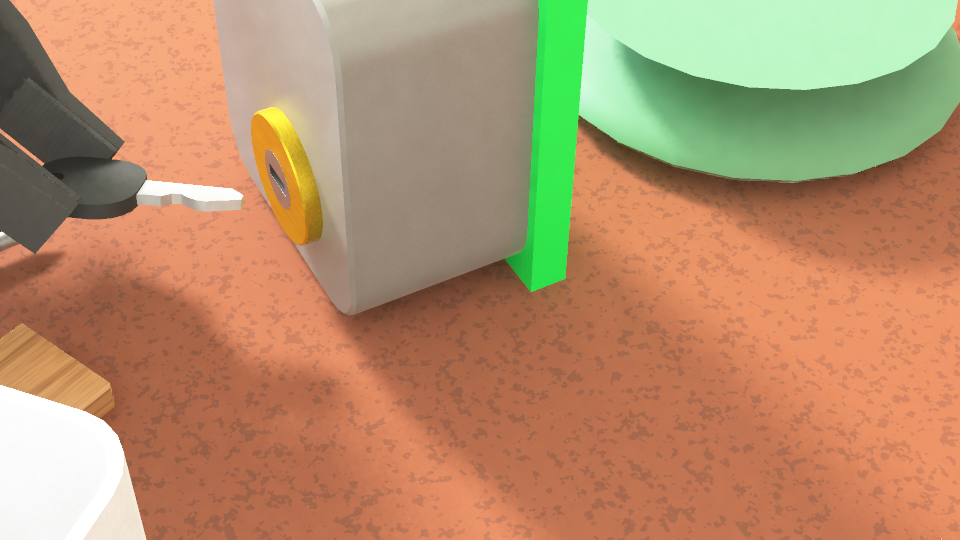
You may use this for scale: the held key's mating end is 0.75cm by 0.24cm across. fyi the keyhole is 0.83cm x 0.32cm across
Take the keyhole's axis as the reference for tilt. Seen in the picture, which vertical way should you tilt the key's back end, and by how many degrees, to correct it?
Down, 24°
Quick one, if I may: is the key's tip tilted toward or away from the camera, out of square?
Toward
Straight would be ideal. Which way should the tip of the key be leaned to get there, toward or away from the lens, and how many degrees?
Away from the lens, 25°
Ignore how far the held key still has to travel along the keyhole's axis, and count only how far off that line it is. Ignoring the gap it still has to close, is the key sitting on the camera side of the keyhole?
No
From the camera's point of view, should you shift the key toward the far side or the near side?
The near side
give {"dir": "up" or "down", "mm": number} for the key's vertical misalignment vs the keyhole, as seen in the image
{"dir": "down", "mm": 2.2}
